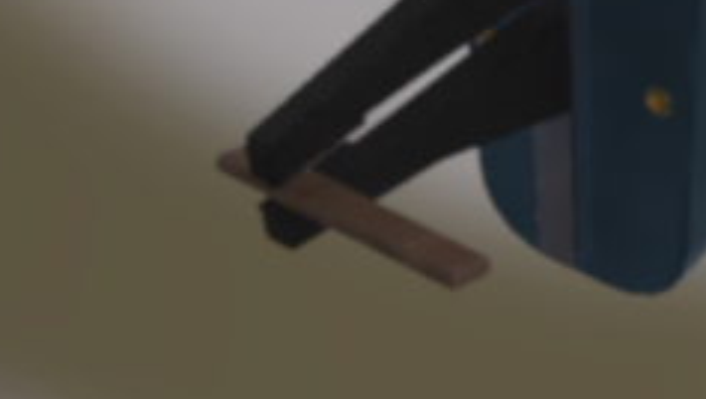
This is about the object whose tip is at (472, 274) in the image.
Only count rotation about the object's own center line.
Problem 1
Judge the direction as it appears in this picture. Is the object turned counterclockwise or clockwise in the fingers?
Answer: clockwise

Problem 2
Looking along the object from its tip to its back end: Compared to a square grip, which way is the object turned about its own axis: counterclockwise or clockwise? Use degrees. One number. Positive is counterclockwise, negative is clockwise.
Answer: -20
